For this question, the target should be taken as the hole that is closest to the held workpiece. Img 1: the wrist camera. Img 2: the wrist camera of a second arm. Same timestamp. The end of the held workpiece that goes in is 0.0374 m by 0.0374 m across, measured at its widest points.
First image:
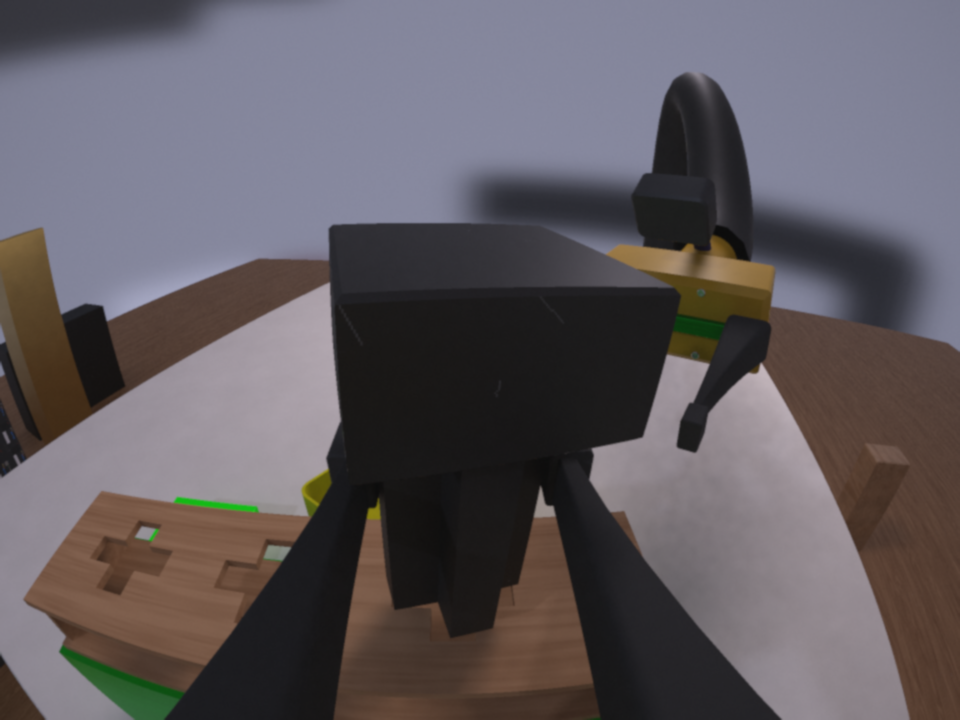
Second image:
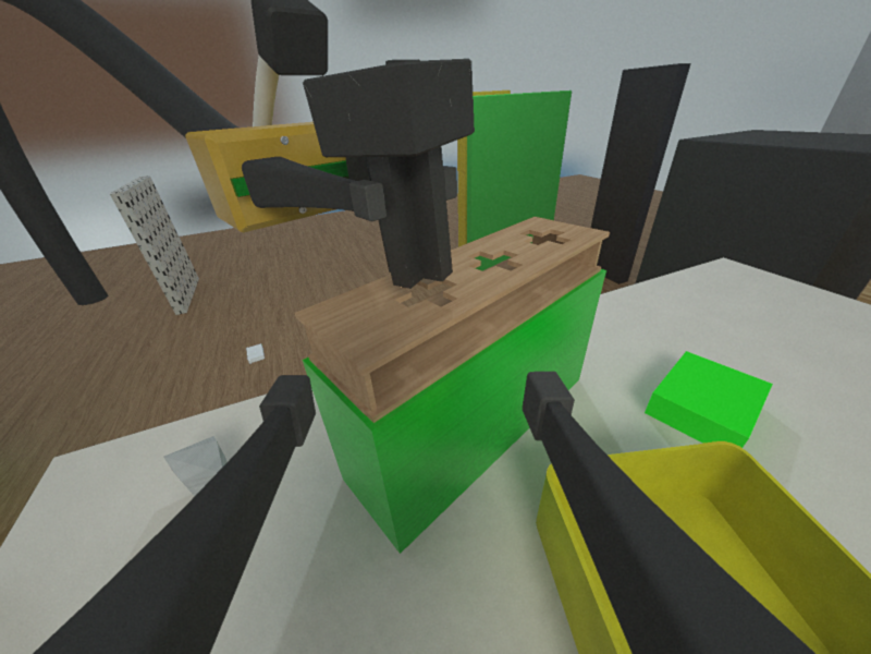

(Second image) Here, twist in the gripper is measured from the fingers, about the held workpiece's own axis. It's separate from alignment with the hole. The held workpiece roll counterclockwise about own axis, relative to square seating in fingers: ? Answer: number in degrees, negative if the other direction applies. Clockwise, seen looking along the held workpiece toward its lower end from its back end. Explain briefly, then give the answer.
Across its lower end, its midline runs from [394, 267] to [447, 277]
Square in the fingers, that would run from [400, 264] to [441, 281]
So it's rolled about 16° counterclockwise
Answer: 16
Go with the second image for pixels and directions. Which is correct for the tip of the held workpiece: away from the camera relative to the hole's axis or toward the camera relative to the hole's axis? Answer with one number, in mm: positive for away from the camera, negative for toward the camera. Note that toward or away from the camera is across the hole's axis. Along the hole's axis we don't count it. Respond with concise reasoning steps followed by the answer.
The second image: lower end at [420, 272], hole at [427, 291]
The first image: lower end at [452, 582], hole at [452, 590]
Let g be the gap along the axis, d the offset away from the second image's camera, and s the offset to the right in the second image
s ≈ -3.2 mm
In the second image it looks 11.8 mm out along the axis: 0.89 g + 0.46 d = 11.8
In the first image it looks 2.7 mm out along the axis: 0.58 g - 0.61 d + 0.54 s = 2.7
Solving: g = 11.4 mm, d = 3.6 mm
Answer: 3.6
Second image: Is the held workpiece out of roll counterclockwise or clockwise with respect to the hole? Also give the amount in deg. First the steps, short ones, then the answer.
Across its lower end, its midline runs from [394, 267] to [447, 277]
Matched to the hole, that would run from [400, 264] to [441, 281]
So it's rolled about 16° counterclockwise
Answer: counterclockwise, 16°
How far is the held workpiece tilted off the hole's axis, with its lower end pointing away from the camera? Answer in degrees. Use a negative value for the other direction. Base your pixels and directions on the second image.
2
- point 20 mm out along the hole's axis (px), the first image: [450, 552]
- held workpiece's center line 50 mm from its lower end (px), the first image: [461, 452]
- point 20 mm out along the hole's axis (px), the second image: [424, 260]
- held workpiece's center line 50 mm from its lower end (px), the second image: [406, 182]
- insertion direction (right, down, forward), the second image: [0.05, 0.83, 0.55]
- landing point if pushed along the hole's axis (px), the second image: [421, 289]
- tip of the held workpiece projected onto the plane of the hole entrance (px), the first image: [453, 603]
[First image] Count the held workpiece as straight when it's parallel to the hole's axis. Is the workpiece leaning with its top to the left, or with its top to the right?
Top to the right
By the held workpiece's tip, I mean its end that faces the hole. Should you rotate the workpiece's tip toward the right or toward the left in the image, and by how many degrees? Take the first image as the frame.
Toward the right, 4°
